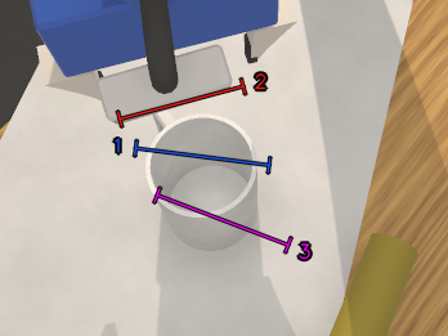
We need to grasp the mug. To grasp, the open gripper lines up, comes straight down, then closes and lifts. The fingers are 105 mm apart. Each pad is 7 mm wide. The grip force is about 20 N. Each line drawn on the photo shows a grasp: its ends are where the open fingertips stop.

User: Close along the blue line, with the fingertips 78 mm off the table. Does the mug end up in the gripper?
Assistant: Yes.
